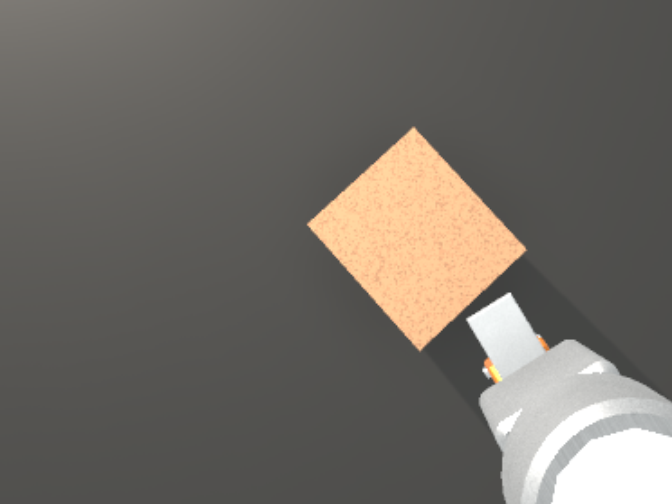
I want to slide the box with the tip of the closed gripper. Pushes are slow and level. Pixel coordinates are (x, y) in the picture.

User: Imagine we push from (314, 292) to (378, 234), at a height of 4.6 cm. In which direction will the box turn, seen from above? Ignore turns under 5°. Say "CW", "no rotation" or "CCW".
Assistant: CW
